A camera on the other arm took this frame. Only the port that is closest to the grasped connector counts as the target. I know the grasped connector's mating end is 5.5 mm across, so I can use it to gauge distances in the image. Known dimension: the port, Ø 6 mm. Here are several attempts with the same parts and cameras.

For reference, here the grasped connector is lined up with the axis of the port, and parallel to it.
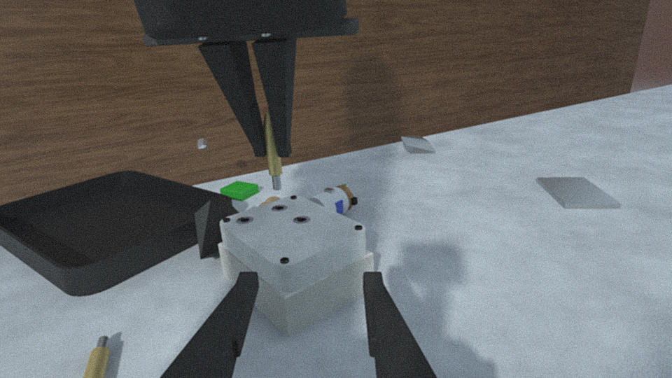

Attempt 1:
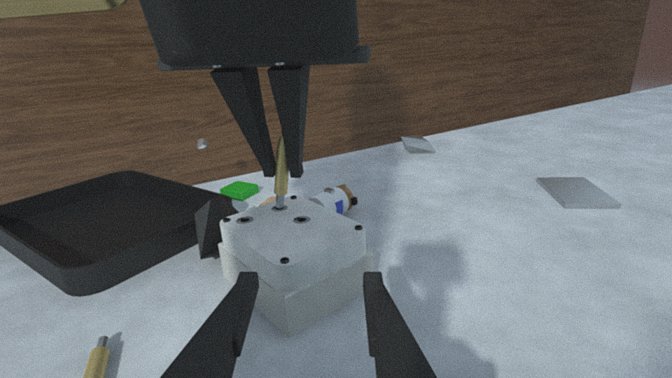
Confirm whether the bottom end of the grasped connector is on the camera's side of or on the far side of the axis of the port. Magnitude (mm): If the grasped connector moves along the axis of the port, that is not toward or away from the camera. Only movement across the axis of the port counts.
Far side, 0.1 mm

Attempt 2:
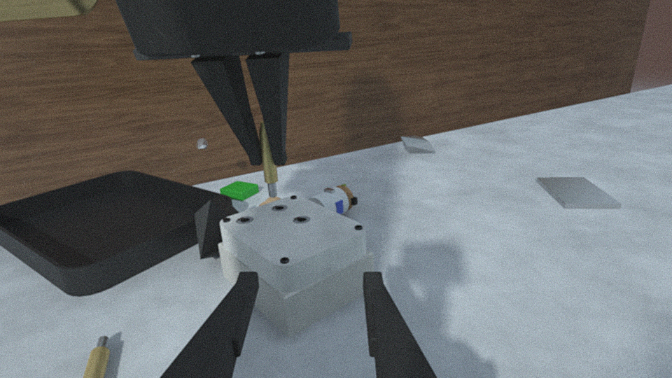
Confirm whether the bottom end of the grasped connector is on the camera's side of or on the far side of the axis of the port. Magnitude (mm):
Far side, 1.6 mm

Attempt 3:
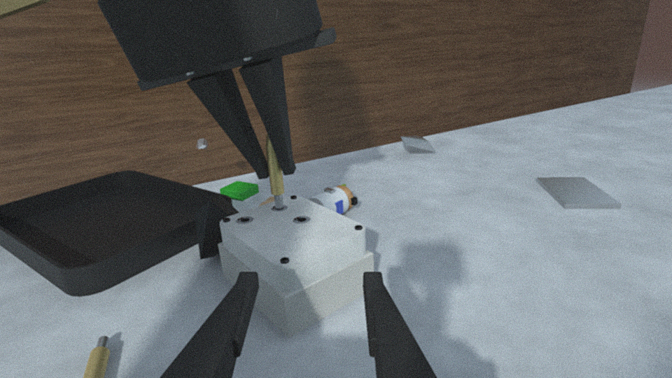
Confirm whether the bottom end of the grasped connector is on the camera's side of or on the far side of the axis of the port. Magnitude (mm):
Camera's side, 0.2 mm
